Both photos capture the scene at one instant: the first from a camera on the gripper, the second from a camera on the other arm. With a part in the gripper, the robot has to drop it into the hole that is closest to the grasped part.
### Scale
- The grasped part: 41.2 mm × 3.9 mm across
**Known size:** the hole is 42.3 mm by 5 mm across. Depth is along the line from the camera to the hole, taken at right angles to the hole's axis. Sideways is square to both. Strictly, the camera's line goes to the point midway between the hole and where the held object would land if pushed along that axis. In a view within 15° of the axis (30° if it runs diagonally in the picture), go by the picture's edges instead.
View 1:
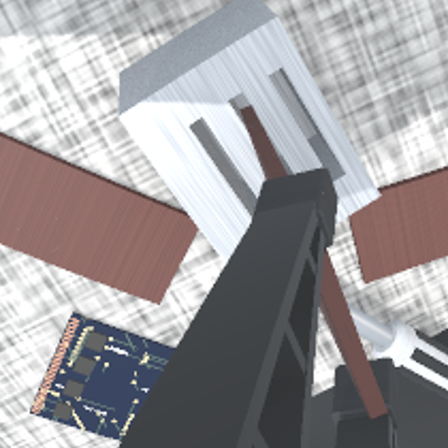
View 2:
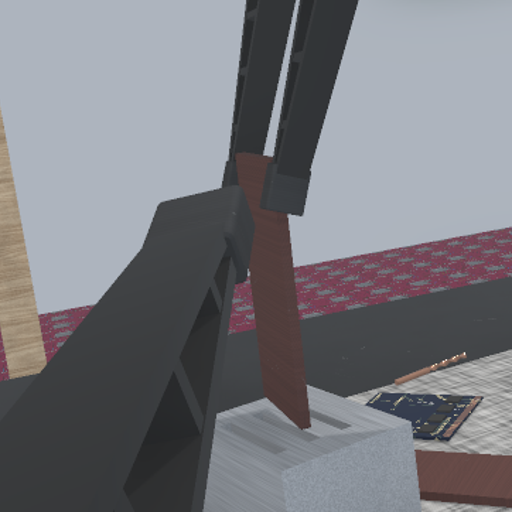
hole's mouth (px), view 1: (269, 150)
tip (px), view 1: (267, 167)
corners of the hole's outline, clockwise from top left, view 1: (228, 100), (242, 91), (309, 197), (295, 205)
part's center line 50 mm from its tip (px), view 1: (300, 237)
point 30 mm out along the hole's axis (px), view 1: (289, 190)
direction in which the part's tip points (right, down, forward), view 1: [-0.30, -0.35, 0.89]
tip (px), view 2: (286, 410)
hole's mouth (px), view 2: (284, 426)
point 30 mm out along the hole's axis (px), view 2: (273, 349)
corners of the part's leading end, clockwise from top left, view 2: (264, 395), (273, 393), (311, 427), (301, 430)
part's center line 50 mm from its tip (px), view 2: (271, 282)
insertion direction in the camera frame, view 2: [0.12, 0.98, 0.16]
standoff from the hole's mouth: 5 mm
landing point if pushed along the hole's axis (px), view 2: (288, 422)
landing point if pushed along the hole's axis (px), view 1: (265, 161)
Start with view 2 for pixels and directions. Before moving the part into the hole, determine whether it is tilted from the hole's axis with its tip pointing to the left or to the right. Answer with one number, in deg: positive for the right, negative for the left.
-1
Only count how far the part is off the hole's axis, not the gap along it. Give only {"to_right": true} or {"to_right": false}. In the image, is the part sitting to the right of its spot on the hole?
{"to_right": true}
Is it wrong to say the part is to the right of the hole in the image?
No
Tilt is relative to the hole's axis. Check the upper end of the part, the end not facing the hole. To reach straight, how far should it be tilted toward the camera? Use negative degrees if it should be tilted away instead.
-2°
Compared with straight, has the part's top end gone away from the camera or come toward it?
Toward
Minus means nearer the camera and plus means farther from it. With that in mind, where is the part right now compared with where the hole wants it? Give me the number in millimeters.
+3 mm
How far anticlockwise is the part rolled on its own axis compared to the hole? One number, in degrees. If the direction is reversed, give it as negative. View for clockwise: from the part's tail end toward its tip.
-12
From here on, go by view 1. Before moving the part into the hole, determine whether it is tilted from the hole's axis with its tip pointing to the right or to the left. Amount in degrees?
0°
